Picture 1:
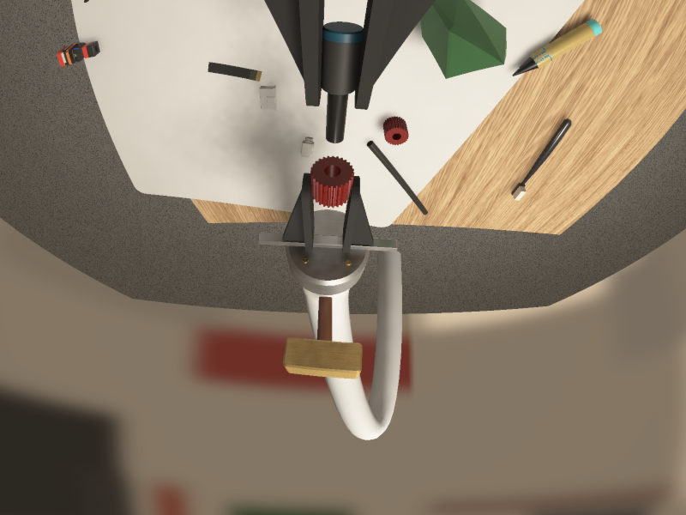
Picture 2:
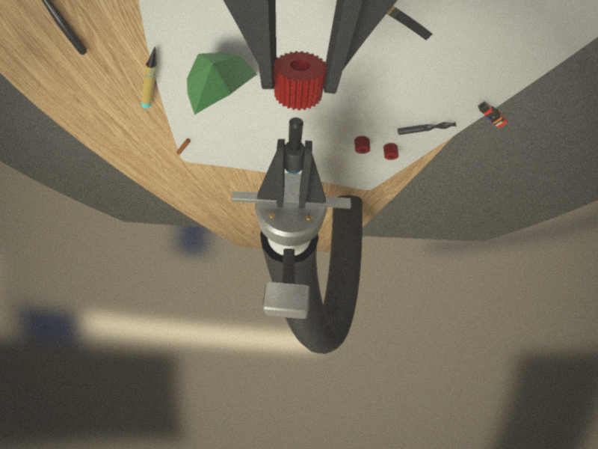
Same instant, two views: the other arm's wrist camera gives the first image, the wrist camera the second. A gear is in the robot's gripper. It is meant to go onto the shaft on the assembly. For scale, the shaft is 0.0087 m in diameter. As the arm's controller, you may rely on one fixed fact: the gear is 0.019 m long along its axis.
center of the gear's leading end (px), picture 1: (332, 170)
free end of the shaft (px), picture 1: (334, 139)
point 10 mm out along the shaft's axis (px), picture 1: (333, 154)
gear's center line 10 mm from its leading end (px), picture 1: (331, 182)
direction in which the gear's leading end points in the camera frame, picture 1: [0.07, -0.40, -0.91]
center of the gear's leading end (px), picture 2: (298, 93)
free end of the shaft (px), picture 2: (296, 121)
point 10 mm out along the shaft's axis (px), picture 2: (297, 109)
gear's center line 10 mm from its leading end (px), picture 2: (299, 79)
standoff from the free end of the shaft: 22.9 mm
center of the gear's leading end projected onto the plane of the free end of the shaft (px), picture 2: (296, 121)
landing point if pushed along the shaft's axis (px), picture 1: (334, 139)

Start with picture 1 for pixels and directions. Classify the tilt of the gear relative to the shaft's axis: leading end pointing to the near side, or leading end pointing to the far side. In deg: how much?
0°

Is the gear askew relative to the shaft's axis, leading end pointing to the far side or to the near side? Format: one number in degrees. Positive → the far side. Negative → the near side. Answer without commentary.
0
